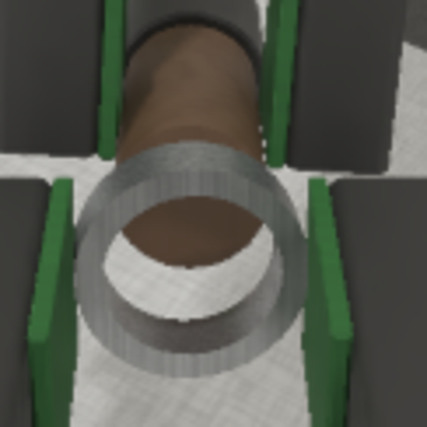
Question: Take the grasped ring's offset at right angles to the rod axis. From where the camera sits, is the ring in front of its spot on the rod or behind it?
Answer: behind
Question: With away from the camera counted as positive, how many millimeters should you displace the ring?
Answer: -3.0 mm
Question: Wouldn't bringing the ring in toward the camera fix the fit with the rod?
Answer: Yes
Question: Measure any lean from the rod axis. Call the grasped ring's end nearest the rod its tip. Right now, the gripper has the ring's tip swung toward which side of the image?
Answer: Left
